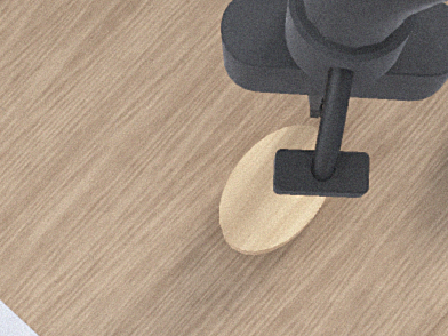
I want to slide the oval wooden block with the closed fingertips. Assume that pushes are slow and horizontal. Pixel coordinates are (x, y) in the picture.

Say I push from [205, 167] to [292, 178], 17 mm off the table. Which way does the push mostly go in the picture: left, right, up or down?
right

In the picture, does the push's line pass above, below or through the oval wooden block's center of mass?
Above it

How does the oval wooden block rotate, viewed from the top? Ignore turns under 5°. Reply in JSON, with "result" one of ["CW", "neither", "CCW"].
{"result": "CW"}
